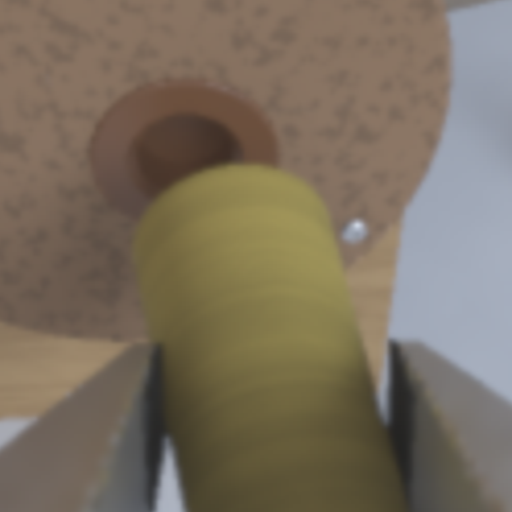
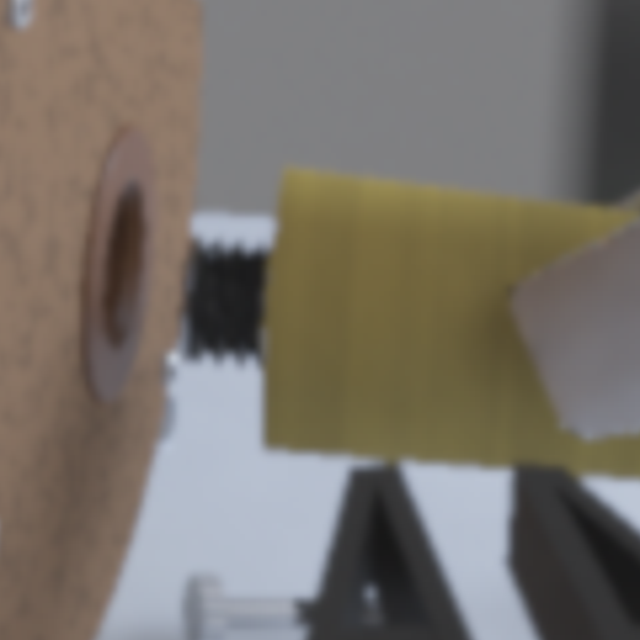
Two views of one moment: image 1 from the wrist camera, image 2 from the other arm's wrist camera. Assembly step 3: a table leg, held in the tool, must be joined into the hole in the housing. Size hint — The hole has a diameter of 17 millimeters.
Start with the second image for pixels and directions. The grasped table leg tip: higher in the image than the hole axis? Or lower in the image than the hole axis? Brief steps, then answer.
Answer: Tip at (186, 298), hole at (124, 264)
Gap along the axis ≈ 6.5 mm
Pushed straight in, it lands at (134, 291)
Its miss has a component of 25.7 px down in the image
Scale that way ≈ 8.45 px/mm
Offset = 25.7 / 8.45 = 3.0 mm
Answer: lower
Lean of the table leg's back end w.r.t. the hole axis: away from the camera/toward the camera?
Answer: away
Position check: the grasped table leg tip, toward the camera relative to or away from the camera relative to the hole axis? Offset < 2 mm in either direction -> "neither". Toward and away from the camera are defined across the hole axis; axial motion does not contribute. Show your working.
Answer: The second image: tip at (186, 298), hole at (124, 264)
The first image: tip at (222, 204), hole at (185, 162)
Let g be the gap along the axis, d the offset away from the second image's camera, and s the offset downward in the second image
s ≈ 3.0 mm
In the second image it looks 7.8 mm out along the axis: 0.97 g + 0.22 d = 7.8
In the first image it looks 6.0 mm across the axis (right is positive): 0.99 d - 0.17 s = 6.0
Solving: g = 6.5 mm, d = 6.6 mm
Answer: away
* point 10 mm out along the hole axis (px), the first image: (187, 200)
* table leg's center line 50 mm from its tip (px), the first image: (276, 433)
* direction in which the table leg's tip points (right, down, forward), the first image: [-0.17, -0.76, 0.63]
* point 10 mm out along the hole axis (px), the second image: (208, 274)
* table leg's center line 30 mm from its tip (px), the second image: (443, 325)
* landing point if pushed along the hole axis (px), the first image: (220, 179)
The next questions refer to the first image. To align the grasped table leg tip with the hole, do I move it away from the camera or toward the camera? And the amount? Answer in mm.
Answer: toward, 4.3 mm
